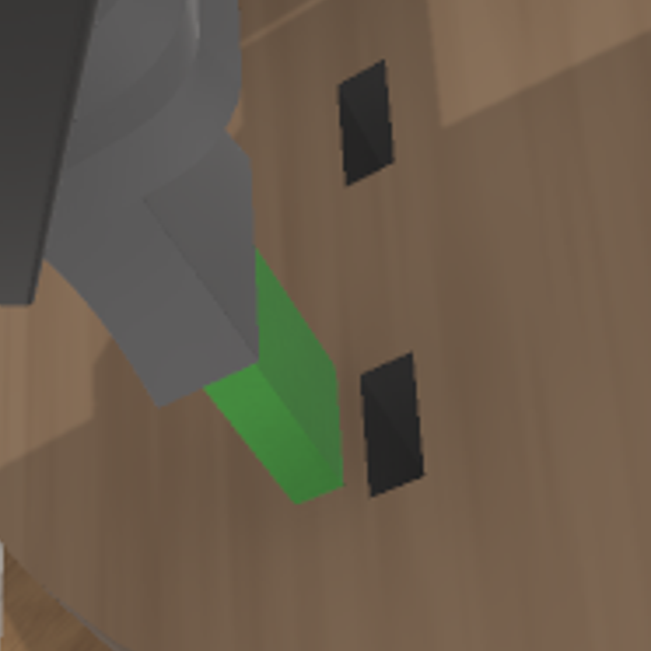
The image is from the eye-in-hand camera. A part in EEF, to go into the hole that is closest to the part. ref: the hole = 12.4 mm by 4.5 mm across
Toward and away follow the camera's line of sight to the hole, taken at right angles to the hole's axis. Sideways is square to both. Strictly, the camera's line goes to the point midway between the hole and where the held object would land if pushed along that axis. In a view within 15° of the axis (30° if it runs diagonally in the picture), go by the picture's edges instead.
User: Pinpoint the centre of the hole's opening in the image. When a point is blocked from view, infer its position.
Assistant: (391, 424)

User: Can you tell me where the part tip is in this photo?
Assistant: (317, 438)

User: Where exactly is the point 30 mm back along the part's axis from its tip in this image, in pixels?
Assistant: (123, 169)

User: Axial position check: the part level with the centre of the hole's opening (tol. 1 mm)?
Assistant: Yes

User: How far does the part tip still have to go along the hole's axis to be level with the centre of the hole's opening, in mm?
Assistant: 0.2 mm

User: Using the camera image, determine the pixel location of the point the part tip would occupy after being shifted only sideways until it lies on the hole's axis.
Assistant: (390, 422)

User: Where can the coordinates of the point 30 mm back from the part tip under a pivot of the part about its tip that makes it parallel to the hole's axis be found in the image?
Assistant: (121, 173)

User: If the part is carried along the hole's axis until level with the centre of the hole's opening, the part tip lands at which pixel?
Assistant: (318, 439)

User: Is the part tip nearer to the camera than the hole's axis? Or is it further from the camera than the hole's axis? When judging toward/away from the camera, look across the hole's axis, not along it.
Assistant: Further

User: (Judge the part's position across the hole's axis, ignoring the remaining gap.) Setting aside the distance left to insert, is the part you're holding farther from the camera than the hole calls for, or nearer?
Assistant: Farther

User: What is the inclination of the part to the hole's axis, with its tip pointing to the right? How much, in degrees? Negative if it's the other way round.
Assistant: 0

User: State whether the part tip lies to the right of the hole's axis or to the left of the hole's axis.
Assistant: Left

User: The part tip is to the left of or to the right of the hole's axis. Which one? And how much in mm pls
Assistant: Left, 5.2 mm
